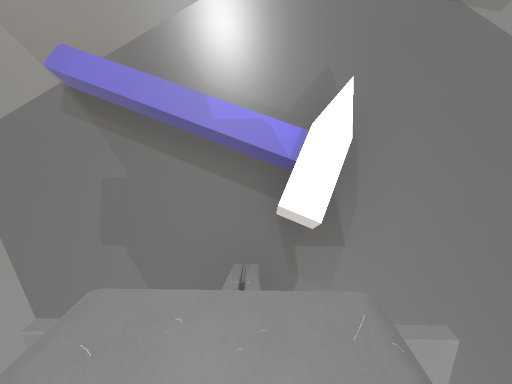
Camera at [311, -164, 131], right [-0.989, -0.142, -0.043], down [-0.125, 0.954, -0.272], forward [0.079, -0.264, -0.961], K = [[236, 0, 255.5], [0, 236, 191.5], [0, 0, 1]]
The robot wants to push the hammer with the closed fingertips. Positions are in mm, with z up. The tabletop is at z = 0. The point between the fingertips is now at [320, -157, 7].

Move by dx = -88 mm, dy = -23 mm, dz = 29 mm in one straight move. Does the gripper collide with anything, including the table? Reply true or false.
false

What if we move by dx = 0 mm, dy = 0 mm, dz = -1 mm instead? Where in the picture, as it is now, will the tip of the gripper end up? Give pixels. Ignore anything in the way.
[246, 270]

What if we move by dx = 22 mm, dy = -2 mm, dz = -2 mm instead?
[205, 260]

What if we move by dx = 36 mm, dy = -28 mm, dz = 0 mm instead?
[188, 206]

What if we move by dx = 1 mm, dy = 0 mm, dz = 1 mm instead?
[244, 270]

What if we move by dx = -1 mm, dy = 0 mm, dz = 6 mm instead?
[248, 271]
